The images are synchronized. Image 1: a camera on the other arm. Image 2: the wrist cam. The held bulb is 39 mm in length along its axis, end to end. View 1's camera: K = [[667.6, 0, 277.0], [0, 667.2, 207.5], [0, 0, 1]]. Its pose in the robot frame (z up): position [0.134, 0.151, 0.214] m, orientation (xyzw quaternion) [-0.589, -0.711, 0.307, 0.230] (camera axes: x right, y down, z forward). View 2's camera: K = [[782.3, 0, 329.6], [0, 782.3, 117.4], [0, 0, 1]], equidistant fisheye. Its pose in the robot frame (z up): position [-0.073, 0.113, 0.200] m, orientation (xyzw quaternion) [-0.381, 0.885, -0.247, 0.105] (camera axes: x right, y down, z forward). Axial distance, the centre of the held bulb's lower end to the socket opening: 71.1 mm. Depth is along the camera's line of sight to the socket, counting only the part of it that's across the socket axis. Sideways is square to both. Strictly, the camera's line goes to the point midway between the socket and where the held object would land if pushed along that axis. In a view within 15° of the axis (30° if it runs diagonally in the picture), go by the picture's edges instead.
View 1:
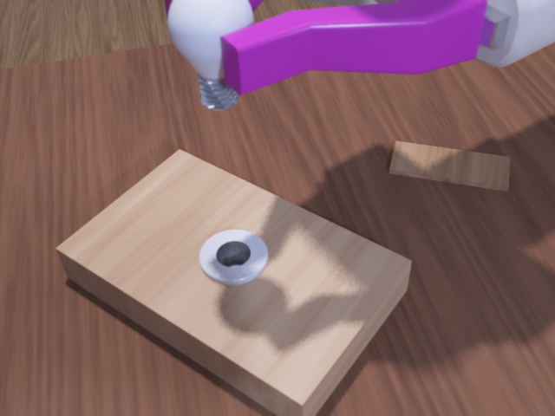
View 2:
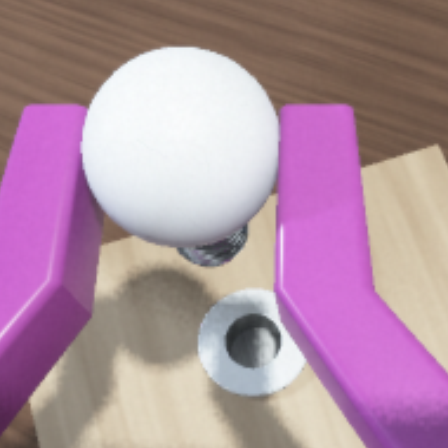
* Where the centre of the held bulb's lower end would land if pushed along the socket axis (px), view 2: (253, 348)
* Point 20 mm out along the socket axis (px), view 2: (244, 316)
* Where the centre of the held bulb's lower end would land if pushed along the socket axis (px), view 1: (237, 251)
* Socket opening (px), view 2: (253, 340)
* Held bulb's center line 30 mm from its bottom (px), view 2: (176, 133)
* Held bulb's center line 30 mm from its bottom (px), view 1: (209, 12)
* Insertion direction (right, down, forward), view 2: [0.00, 0.52, 0.86]
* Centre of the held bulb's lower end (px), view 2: (211, 232)
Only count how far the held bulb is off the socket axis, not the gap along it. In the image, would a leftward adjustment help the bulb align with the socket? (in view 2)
No
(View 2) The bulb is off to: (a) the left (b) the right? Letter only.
a
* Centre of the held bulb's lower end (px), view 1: (219, 100)
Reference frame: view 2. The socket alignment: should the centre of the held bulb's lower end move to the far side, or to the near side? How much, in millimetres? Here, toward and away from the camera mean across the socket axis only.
Far side, 2 mm
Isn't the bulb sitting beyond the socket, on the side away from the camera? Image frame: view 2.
No
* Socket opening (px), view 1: (233, 253)
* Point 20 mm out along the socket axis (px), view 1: (228, 217)
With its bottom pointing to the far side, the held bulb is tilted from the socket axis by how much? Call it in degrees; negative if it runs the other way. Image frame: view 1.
0.0
